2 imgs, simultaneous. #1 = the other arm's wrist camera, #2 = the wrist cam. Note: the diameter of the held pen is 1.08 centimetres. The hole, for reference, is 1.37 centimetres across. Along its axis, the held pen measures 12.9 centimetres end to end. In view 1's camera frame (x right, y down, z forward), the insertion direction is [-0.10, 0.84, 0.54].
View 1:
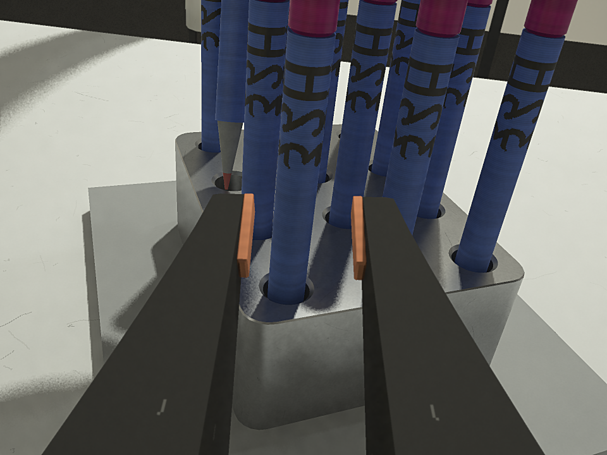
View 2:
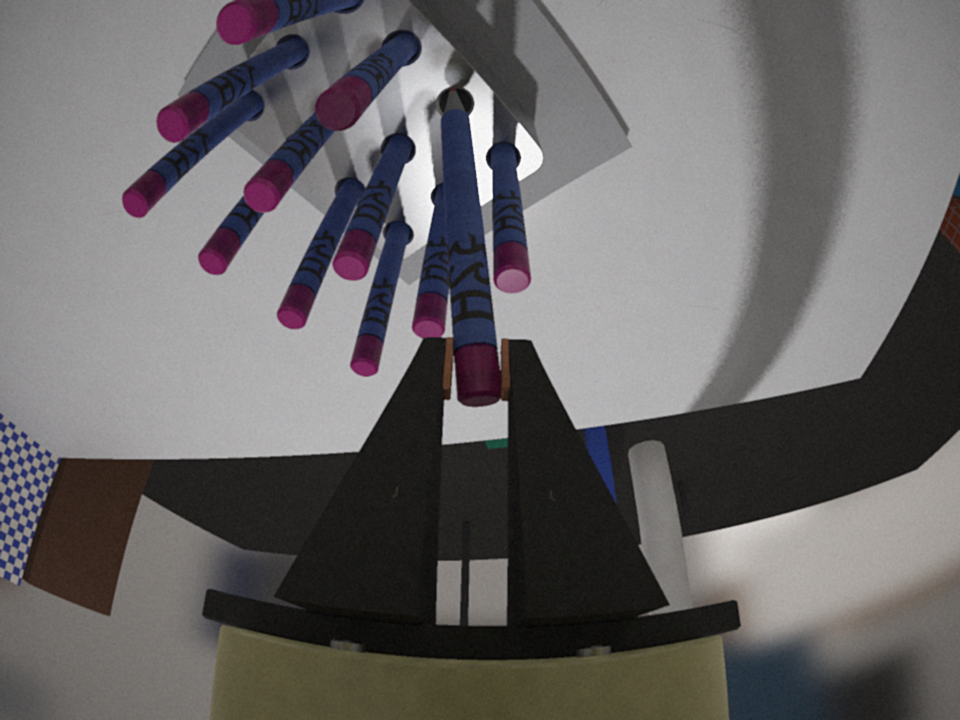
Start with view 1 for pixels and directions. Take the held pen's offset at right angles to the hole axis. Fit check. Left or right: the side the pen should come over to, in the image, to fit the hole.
Right

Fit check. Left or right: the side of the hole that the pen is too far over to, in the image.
Left

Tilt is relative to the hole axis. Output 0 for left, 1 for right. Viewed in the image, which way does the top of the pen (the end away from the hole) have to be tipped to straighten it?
0

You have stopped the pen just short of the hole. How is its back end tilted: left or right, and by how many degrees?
Right, 1.9°

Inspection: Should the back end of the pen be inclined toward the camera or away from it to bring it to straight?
The back end should be inclined 18.3° toward the camera.

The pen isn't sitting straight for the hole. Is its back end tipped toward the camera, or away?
Away

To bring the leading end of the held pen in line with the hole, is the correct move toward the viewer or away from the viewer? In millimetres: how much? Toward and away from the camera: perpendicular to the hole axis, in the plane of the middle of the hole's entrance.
7.5 mm away

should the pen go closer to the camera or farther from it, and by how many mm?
farther from the camera, 7.5 mm
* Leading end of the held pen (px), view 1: (226, 189)
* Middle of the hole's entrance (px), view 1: (232, 180)
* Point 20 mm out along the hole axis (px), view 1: (234, 132)
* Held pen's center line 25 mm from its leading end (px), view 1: (230, 120)
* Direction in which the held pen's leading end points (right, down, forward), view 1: [-0.09, 0.97, 0.24]
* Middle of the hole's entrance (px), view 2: (455, 103)
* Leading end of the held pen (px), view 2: (452, 86)
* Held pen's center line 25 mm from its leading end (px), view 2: (455, 120)
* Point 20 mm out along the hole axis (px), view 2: (451, 118)
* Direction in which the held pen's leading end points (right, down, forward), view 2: [-0.09, -0.92, 0.37]
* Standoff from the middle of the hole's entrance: 0.3 mm
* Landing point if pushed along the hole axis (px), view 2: (452, 86)
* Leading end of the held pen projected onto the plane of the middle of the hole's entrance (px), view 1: (226, 190)
